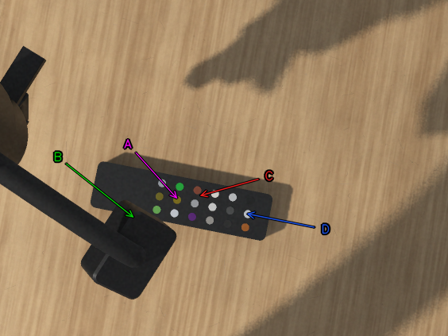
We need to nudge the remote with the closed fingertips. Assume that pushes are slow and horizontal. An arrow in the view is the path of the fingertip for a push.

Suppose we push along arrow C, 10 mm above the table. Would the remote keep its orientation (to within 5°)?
No
